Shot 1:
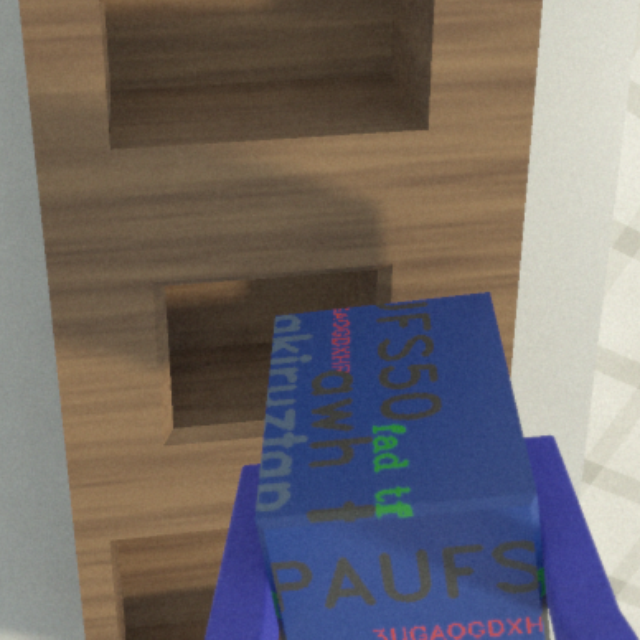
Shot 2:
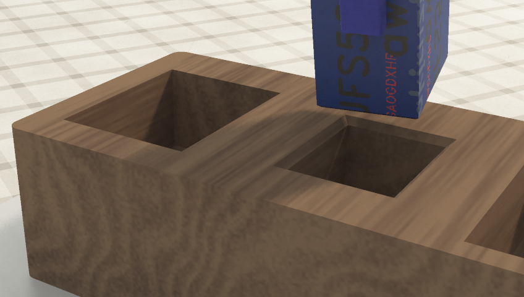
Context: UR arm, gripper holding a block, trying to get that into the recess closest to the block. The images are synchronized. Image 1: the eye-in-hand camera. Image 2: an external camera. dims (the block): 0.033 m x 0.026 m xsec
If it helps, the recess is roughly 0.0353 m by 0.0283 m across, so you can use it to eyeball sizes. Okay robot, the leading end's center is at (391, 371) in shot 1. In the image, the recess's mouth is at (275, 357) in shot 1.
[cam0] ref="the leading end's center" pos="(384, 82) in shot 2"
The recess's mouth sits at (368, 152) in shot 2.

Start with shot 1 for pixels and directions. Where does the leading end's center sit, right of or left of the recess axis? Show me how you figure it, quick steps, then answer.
Leading end at (391, 371), recess at (275, 357)
Gap along the axis ≈ 12.4 mm
Pushed straight in, it lands at (375, 328)
Its miss has a component of 103.7 px right
Scale that way ≈ 5.95 px/mm
Offset = 103.7 / 5.95 = 17.4 mm
=> right
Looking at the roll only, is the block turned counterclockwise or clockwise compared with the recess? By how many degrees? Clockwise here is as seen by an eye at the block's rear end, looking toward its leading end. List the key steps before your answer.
Across its leading end, its midline runs from (294, 381) to (490, 360)
Matched to the recess, that would run from (293, 369) to (490, 373)
So it's rolled about 9° counterclockwise
=> counterclockwise, 9 degrees
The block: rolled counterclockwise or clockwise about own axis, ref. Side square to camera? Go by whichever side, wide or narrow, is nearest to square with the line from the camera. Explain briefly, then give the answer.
Across its leading end, its midline runs from (294, 381) to (490, 360)
Square to the camera, that would run from (293, 376) to (491, 365)
So it's rolled about 4° counterclockwise
=> counterclockwise
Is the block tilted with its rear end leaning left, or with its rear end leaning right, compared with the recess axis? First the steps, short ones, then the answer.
Leading end at (391, 371)
30 mm back along its center line: (400, 501)
If it were straight, that would be at (442, 499)
The difference has a component of 40.3 px left
At about 7.46 px/mm, that's 40.3 / 7.46 = 5.4 mm
Its rear end leans asin(5.4 / 30) = 10° that way, so its leading end points right
=> left
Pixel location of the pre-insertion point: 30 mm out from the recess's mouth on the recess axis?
(302, 474)
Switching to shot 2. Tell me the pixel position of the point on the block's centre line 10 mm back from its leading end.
(384, 48)
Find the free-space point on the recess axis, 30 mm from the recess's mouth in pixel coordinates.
(375, 36)
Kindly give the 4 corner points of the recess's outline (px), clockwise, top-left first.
(284, 164), (348, 118), (446, 140), (391, 192)
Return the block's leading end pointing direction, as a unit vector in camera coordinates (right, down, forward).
[0.09, 0.83, 0.55]
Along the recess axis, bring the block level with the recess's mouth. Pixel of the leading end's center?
(381, 126)
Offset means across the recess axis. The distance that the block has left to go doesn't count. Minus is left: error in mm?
3.0 mm
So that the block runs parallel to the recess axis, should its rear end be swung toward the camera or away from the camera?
away
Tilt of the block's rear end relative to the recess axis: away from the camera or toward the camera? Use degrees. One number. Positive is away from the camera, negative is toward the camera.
-10
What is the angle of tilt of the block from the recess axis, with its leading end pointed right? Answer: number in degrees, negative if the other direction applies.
4
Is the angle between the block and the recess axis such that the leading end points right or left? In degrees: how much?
right, 4 degrees
